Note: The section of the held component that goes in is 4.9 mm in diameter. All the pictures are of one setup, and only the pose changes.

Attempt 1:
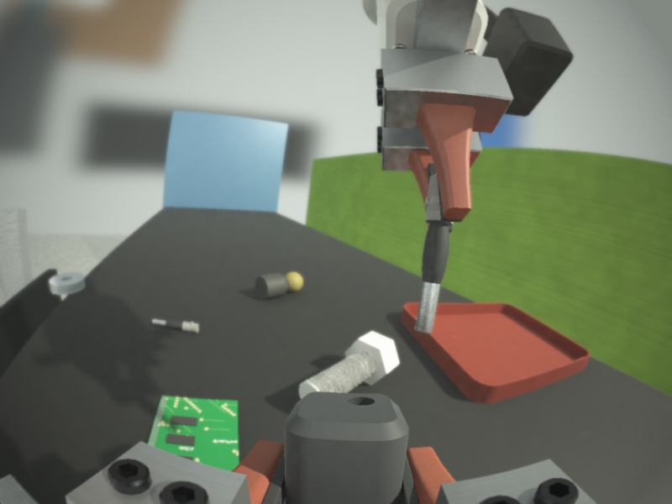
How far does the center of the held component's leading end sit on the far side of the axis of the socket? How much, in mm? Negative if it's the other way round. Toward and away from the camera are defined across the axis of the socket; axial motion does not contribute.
22
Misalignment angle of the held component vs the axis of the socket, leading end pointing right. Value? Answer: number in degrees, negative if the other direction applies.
-8
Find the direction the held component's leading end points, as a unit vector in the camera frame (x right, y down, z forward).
[-0.16, 0.99, -0.05]

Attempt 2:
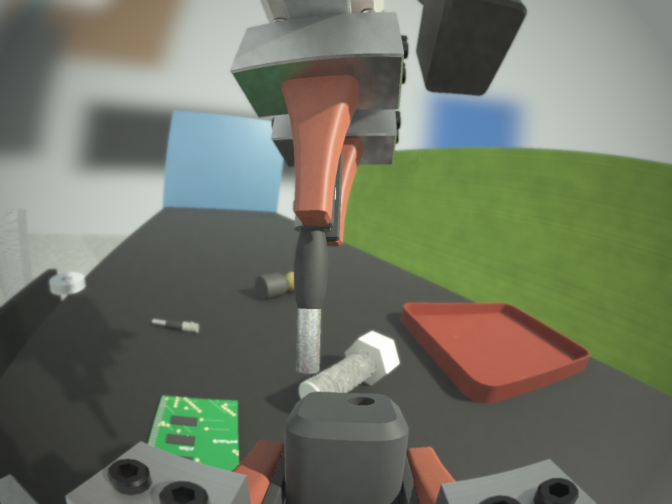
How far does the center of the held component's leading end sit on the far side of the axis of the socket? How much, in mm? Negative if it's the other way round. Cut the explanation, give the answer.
2
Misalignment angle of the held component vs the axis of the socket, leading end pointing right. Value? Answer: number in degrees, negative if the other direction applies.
1
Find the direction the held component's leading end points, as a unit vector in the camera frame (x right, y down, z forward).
[-0.03, 0.99, -0.16]
